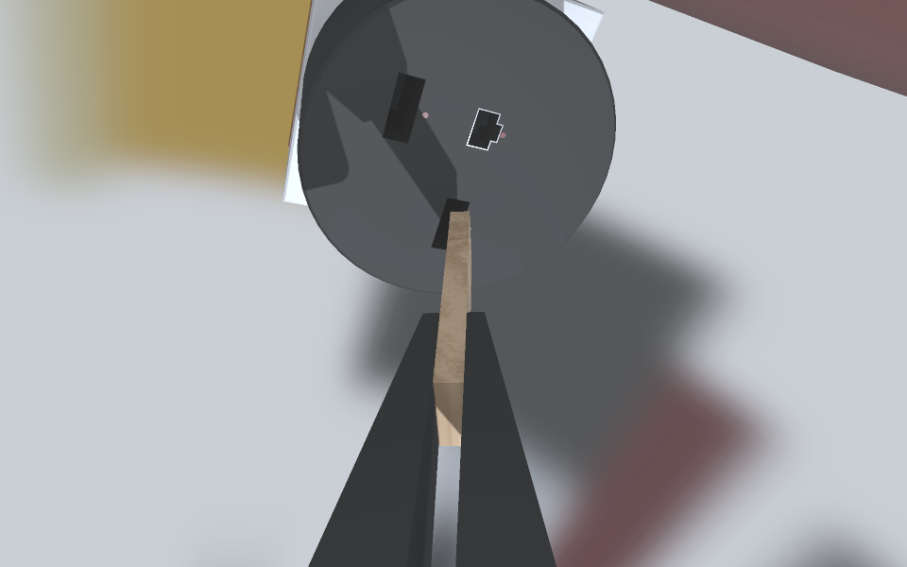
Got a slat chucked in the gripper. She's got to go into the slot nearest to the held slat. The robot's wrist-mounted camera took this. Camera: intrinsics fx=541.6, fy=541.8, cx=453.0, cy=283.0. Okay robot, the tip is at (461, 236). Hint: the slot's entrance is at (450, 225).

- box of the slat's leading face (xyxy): [450, 210, 471, 260]
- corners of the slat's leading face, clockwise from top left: (450, 211), (469, 210), (471, 260), (453, 260)
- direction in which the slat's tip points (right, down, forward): [0.04, -0.52, 0.85]
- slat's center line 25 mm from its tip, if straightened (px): (478, 278)
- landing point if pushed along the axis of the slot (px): (452, 215)
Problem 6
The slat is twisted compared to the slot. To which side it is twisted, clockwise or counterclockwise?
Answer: Counterclockwise
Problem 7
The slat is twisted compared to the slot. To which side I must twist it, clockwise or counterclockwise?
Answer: Clockwise
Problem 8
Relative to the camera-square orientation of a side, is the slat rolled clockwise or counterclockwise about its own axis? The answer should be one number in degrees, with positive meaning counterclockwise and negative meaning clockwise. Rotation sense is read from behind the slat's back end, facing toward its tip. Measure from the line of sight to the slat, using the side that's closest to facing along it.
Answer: 6
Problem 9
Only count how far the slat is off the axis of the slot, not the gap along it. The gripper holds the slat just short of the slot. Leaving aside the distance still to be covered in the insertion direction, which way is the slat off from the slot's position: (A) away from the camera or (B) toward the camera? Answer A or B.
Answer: B
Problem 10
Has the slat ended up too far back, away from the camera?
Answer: No
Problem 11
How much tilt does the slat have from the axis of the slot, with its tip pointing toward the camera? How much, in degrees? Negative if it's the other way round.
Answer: -9
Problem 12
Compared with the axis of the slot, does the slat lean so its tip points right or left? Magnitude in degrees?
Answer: 11° right
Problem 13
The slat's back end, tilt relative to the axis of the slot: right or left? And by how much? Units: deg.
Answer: 11° left
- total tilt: 14°
